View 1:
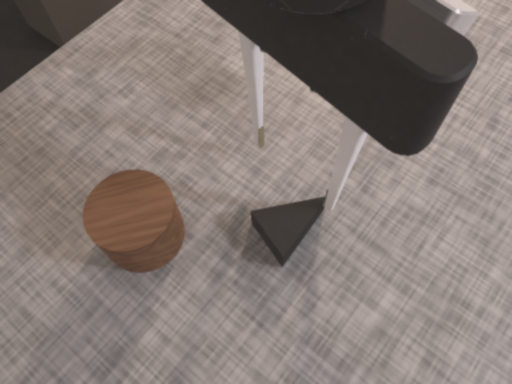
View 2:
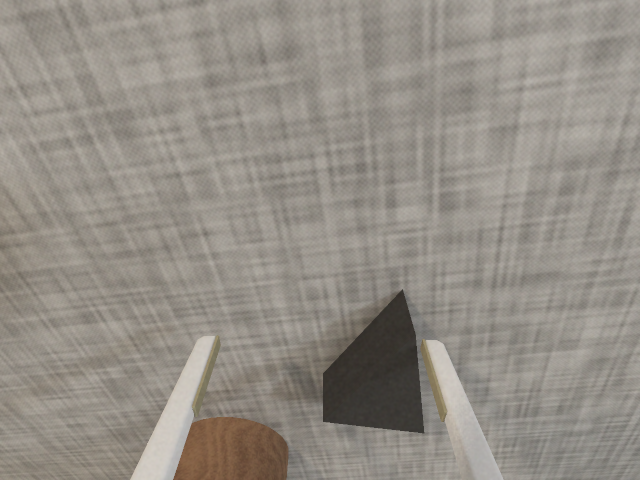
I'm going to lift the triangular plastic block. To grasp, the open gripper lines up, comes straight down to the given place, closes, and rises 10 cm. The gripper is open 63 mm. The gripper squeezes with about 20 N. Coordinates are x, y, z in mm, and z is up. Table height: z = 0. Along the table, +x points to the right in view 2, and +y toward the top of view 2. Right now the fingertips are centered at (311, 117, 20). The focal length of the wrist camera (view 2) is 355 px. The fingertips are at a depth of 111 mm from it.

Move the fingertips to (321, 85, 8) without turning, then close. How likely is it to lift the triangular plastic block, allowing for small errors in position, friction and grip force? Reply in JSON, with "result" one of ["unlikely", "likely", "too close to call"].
{"result": "likely"}

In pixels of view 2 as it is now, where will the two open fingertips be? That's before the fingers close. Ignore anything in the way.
(264, 374) and (426, 378)
